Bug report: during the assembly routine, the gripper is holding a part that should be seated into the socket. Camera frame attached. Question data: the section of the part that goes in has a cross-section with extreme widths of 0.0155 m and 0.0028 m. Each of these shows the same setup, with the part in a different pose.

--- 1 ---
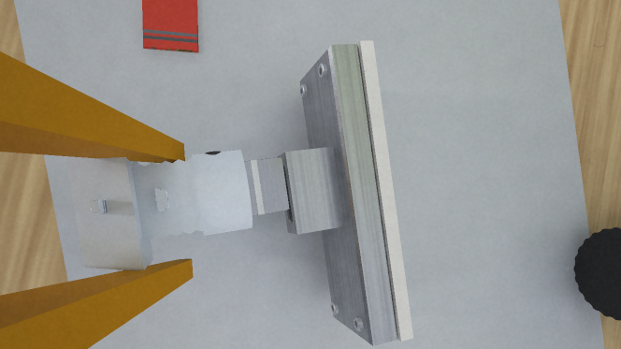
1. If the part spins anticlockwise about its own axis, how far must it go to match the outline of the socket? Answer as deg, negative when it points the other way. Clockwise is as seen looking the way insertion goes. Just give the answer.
0
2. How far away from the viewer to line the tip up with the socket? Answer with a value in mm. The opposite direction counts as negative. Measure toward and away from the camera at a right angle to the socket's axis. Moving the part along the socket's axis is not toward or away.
6.2
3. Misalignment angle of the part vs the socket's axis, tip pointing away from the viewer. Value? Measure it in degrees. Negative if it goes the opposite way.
0
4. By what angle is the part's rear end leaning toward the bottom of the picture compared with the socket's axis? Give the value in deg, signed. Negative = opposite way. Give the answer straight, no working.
0
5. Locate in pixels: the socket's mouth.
(286, 194)
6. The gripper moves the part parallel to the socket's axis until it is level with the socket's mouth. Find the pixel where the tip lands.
(290, 183)
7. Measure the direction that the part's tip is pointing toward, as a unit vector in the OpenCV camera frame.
[0.95, -0.15, 0.27]

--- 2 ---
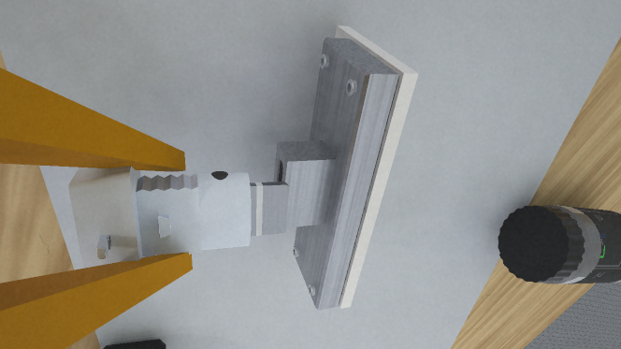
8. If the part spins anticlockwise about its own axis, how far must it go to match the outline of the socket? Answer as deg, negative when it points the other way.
-13
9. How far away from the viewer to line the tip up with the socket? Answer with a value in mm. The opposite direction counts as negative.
7.8
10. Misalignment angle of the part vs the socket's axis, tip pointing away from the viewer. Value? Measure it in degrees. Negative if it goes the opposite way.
-1
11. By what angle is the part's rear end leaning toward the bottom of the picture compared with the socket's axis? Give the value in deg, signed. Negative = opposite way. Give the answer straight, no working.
-1
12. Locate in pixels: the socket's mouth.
(278, 186)
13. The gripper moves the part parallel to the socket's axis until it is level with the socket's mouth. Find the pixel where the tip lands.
(287, 207)
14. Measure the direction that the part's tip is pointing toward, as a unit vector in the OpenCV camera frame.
[0.95, -0.07, 0.30]

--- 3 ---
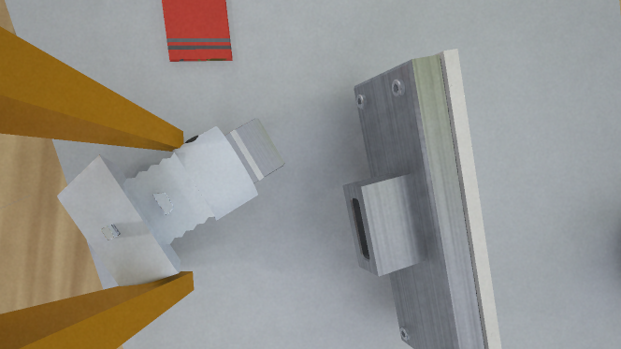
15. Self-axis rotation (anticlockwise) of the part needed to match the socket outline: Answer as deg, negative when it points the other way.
-5
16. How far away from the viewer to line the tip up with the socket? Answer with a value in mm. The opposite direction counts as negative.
-12.1
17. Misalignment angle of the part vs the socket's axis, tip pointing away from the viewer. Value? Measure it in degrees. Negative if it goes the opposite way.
-1
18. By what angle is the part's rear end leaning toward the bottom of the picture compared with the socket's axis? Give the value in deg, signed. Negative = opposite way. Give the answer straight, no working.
17
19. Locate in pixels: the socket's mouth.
(360, 229)
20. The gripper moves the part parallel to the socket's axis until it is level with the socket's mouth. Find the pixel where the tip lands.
(319, 131)
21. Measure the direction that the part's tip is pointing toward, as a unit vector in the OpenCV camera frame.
[0.82, -0.53, 0.23]

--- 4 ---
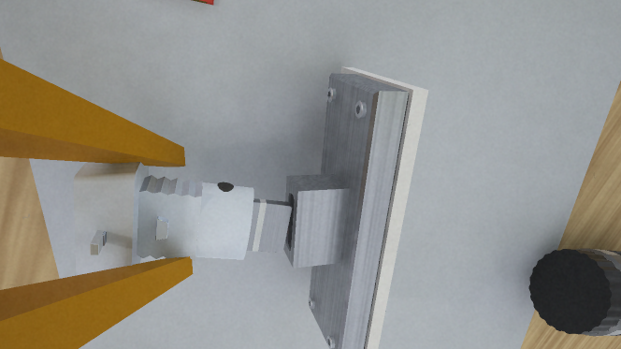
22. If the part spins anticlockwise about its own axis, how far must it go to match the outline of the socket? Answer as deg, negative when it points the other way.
1
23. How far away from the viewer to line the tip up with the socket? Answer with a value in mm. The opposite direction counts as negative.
0.4
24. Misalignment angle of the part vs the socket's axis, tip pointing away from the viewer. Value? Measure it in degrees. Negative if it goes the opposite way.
-1
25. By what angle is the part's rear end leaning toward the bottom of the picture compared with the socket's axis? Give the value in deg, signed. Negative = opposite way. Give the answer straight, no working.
-9
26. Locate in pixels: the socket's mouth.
(289, 222)
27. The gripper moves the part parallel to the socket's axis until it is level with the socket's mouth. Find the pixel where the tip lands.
(290, 227)
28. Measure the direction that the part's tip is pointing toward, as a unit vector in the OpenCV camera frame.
[0.96, 0.09, 0.27]

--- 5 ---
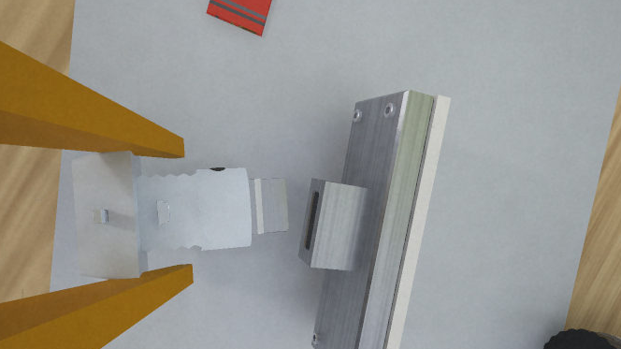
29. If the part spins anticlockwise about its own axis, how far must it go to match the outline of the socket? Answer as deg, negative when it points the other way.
-9
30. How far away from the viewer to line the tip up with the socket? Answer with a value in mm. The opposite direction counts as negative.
-2.8
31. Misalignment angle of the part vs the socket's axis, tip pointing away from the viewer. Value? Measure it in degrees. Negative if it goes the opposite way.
-2
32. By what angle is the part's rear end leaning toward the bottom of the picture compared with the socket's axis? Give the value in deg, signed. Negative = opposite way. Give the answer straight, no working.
11
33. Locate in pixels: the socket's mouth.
(311, 220)
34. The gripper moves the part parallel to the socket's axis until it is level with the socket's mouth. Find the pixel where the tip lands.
(309, 207)
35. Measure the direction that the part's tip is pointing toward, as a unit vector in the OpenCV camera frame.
[0.95, -0.07, 0.30]

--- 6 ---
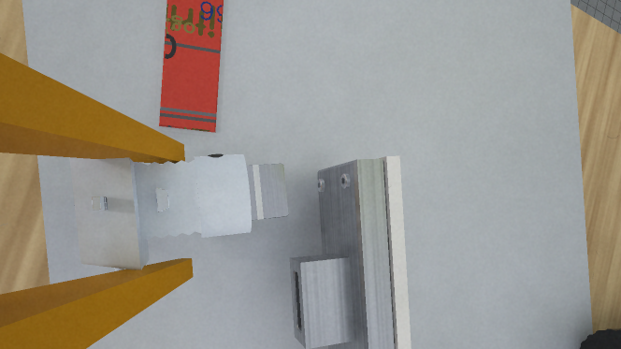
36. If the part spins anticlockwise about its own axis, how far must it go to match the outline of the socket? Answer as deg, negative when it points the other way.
0
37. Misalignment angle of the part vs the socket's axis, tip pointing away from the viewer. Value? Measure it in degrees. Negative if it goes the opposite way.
0
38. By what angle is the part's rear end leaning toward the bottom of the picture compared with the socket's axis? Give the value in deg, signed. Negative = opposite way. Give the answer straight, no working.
2
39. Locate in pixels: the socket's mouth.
(297, 301)
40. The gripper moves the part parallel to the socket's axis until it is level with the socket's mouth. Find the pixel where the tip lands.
(290, 189)
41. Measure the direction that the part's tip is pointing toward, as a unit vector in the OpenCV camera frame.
[0.95, -0.10, 0.30]
